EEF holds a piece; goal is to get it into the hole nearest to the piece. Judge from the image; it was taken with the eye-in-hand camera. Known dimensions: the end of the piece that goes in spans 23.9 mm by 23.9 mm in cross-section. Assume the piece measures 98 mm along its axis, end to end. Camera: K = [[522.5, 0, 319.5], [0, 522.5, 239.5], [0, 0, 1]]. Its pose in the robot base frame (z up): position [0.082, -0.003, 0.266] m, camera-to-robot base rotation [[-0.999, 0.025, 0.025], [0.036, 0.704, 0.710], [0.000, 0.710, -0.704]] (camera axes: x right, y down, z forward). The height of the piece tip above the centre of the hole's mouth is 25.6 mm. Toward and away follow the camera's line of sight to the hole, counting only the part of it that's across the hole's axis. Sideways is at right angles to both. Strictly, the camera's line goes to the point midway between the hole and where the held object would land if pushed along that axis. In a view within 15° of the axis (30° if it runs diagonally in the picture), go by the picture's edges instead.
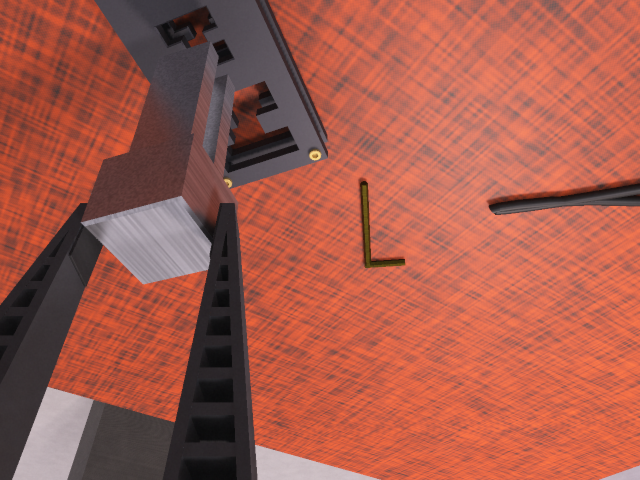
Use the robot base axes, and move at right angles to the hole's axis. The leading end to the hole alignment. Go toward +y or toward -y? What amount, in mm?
-y, 1 mm
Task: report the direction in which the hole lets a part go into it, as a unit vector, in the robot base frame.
[0.00, 0.00, -1.00]
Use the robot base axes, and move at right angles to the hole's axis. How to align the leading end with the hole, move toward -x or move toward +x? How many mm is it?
+x, 5 mm
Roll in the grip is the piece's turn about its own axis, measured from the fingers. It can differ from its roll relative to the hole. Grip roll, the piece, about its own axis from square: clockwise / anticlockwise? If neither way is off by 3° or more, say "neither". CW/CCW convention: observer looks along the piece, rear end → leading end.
Anticlockwise
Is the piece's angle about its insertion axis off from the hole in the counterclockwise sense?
No.
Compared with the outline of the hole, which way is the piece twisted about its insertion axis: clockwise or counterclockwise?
It's twisted clockwise.
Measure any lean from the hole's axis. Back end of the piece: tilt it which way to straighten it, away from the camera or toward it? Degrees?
Toward the camera, 3°
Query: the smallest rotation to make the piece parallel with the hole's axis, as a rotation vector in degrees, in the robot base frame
[5, 1, 0]
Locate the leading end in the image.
(198, 72)
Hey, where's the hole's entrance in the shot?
(195, 43)
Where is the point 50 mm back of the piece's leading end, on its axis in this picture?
(181, 146)
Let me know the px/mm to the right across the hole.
2.3
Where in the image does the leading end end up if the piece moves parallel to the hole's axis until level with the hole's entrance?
(207, 45)
